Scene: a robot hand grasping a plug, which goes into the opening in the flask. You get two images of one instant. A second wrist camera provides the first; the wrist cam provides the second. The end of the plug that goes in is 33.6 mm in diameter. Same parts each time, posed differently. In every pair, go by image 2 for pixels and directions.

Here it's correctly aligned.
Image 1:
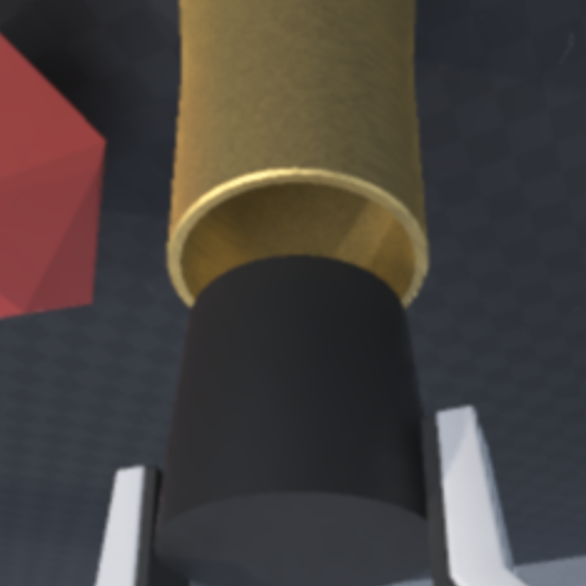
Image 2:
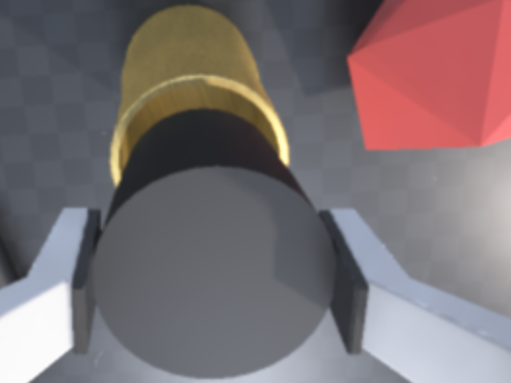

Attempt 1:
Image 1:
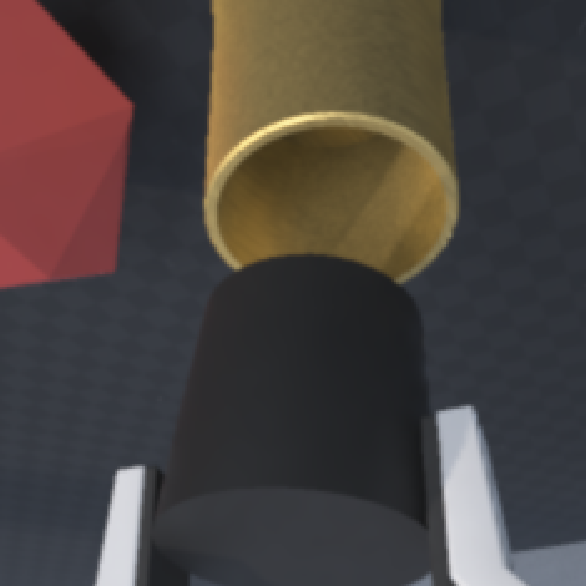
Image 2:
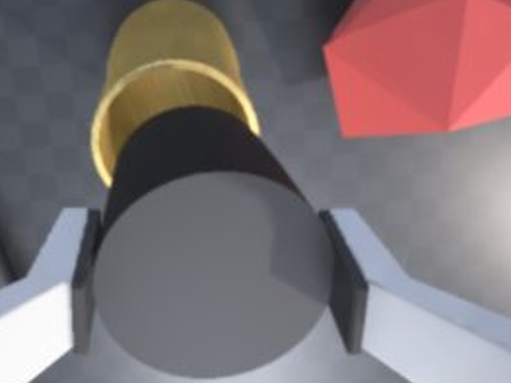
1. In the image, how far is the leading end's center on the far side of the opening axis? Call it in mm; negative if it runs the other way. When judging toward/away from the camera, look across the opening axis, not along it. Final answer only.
0
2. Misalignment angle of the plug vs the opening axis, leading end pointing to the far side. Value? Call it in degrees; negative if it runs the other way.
-2
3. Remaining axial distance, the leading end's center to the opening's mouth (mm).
19 mm
